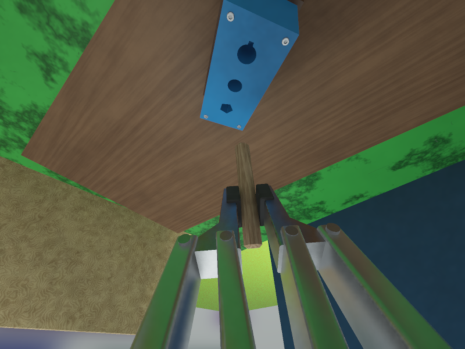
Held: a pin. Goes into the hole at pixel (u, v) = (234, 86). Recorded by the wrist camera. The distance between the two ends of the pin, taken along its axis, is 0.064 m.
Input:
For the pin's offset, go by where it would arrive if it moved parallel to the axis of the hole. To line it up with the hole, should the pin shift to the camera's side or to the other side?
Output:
the camera's side
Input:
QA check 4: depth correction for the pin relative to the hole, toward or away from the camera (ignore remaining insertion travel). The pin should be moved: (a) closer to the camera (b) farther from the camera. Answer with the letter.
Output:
a
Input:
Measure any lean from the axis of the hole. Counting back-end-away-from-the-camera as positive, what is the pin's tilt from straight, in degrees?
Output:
-4 degrees
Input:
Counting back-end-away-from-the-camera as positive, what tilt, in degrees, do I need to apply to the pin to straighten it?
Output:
4 degrees
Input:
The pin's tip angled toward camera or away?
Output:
away
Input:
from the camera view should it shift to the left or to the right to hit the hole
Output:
to the left
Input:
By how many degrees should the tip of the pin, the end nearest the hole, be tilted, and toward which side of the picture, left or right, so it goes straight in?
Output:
10° to the right
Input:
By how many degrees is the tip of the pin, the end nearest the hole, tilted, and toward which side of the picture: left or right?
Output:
10° to the left
